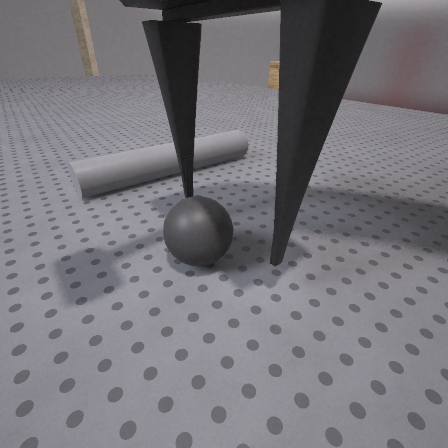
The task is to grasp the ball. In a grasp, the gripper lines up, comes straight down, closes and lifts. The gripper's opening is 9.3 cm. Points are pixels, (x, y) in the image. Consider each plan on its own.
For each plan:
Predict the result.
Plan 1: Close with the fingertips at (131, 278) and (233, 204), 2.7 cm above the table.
It's held firmly, and lifts cleanly.
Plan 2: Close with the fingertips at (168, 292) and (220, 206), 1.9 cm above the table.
It's held firmly, and lifts cleanly.
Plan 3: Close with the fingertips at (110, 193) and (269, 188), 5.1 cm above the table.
The fingers miss it, and close on air.
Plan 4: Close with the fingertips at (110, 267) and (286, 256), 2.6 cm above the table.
The fingers miss it, and close on air.
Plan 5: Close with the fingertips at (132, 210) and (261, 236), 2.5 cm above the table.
It's held firmly, and lifts cleanly.
